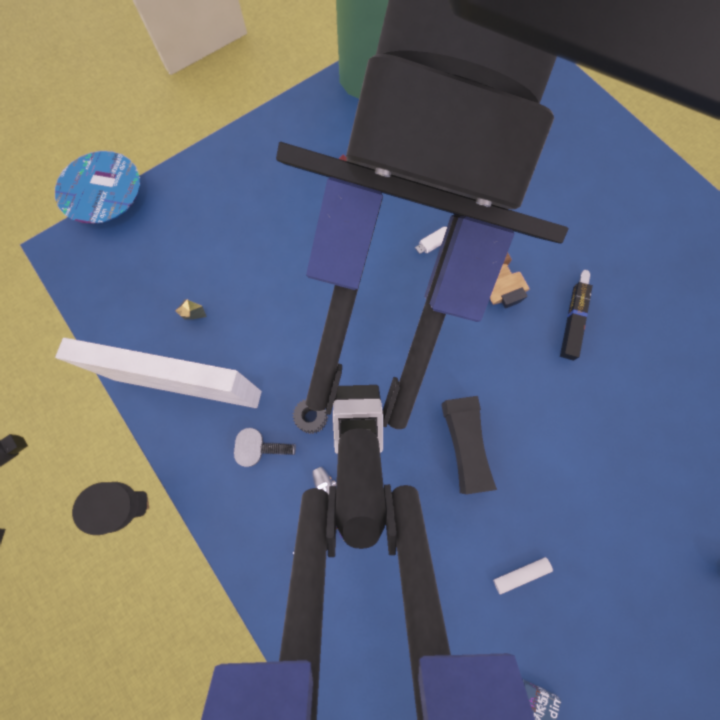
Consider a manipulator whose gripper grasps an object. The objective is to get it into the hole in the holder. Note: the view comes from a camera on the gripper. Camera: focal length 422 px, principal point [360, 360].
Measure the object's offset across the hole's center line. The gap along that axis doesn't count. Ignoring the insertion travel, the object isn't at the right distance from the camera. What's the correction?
Move it farther from the camera.
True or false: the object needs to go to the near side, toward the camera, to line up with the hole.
False
